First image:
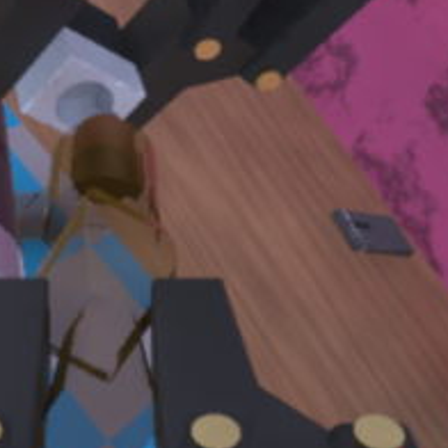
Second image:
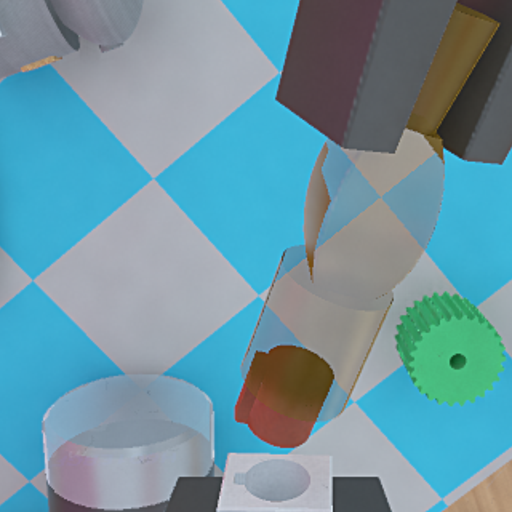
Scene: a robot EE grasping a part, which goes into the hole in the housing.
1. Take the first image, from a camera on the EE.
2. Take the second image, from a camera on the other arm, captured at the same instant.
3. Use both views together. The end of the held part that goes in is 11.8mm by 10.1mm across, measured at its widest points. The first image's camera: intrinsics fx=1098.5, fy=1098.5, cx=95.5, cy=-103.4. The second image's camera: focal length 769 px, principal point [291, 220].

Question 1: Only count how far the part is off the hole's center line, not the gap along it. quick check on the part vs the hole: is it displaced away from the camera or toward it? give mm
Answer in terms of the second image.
toward the camera, 2 mm

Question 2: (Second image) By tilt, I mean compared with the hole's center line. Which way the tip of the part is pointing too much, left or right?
It points too much to the left.

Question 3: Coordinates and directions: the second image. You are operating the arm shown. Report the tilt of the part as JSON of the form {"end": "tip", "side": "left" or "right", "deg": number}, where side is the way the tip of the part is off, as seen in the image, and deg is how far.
{"end": "tip", "side": "left", "deg": 19}

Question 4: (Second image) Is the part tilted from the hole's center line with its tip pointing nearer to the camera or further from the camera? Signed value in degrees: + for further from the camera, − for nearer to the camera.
+5

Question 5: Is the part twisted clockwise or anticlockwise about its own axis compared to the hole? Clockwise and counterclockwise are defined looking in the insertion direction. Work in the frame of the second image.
Anticlockwise
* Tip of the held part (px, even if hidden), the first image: [103, 140]
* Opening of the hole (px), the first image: [84, 105]
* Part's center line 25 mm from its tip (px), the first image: [102, 224]
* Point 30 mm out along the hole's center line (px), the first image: [124, 236]
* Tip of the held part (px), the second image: [276, 425]
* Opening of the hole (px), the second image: [277, 479]
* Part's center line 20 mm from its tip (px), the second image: [322, 314]
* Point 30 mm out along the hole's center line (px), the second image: [275, 302]
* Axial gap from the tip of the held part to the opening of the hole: 11 mm
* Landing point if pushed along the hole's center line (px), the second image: [277, 486]
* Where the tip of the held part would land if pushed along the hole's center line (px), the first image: [90, 97]

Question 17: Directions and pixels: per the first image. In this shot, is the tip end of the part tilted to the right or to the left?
It's tilted to the right.

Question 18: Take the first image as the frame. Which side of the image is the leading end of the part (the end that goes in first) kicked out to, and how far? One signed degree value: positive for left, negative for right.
-9°

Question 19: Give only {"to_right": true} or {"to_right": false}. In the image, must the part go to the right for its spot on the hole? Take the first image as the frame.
{"to_right": false}
